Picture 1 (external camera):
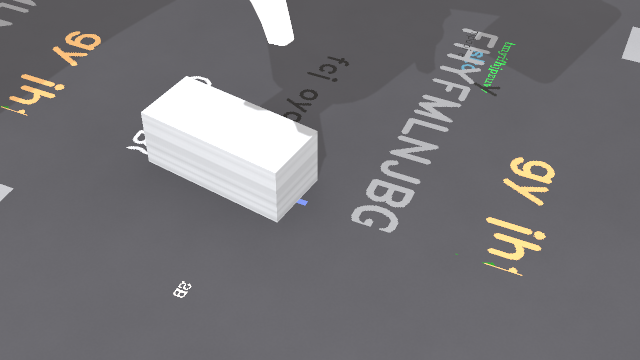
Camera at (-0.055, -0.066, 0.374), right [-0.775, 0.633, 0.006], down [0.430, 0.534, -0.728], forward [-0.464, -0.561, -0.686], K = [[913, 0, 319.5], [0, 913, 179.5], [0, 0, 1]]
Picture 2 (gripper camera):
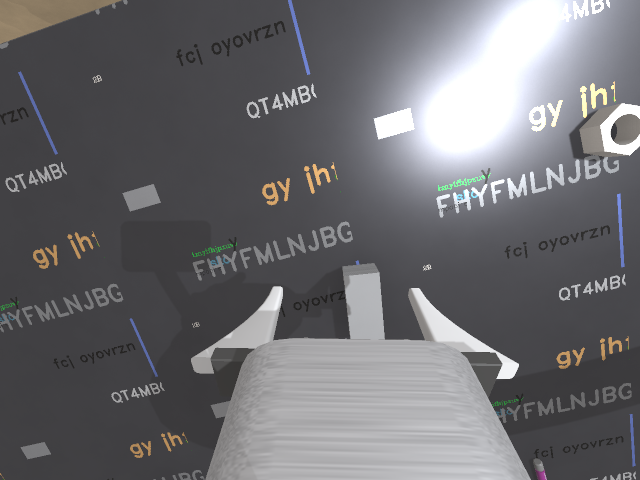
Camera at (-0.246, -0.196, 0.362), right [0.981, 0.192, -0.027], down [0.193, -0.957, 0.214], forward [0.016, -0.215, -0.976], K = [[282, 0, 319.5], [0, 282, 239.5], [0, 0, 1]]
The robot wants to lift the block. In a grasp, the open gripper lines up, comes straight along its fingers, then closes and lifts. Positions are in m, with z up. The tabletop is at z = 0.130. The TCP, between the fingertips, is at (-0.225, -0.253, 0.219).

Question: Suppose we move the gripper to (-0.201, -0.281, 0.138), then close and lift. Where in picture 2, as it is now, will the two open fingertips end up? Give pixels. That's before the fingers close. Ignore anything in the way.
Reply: (319, 289) and (400, 290)

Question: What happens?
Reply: It's held firmly, and lifts cleanly.

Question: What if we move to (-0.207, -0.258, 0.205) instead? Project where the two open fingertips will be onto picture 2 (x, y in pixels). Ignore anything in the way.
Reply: (313, 296) and (428, 297)

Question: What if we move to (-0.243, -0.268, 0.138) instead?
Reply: (272, 265) and (354, 266)
